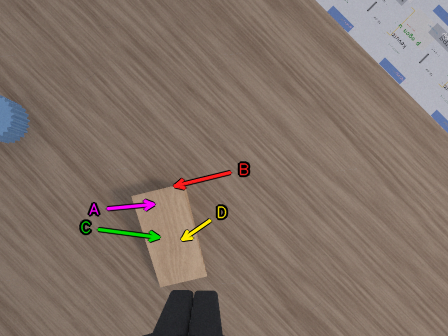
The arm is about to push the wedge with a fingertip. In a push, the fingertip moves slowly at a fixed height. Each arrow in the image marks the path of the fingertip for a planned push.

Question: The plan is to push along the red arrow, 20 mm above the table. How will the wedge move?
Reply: It slides, and turns counterclockwise by about 15° (seen from above).
